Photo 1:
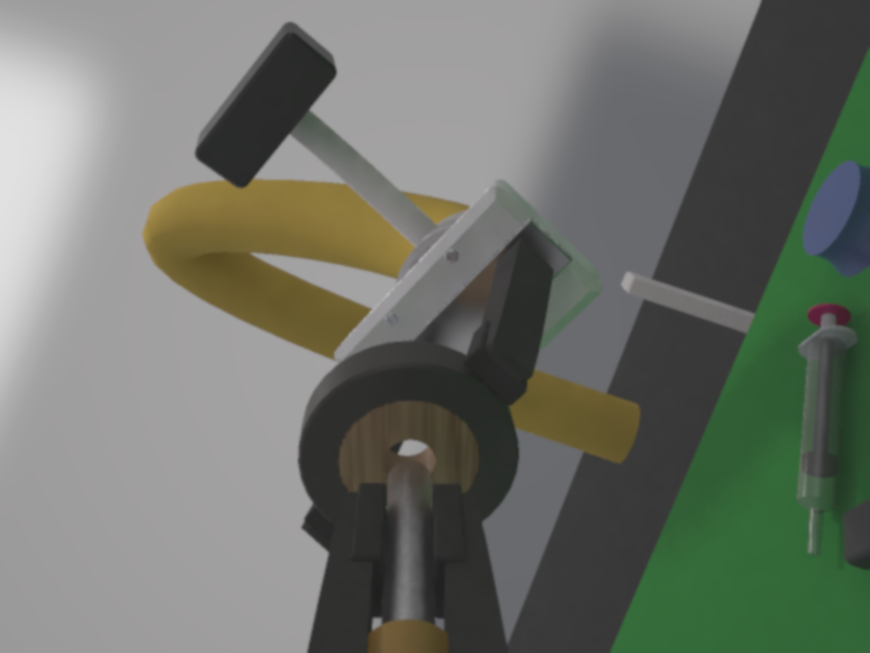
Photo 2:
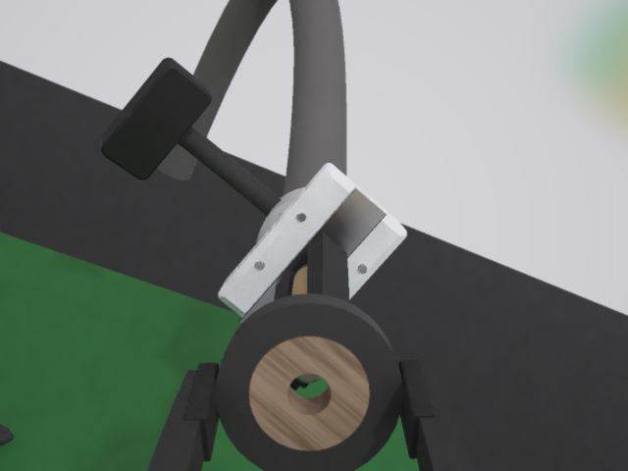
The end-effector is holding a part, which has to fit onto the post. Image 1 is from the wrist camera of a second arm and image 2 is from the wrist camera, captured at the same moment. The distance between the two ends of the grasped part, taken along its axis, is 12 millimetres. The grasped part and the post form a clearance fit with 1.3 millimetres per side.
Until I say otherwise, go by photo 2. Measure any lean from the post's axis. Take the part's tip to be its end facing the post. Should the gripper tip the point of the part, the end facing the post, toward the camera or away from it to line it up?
Toward the camera
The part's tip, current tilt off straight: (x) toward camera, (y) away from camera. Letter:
y
